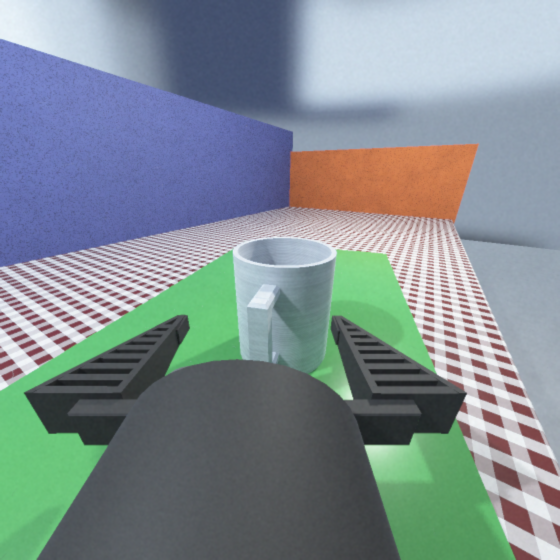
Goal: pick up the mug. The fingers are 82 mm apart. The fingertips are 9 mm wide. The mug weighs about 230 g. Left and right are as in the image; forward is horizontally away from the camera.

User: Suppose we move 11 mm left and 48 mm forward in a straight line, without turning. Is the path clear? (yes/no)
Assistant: no
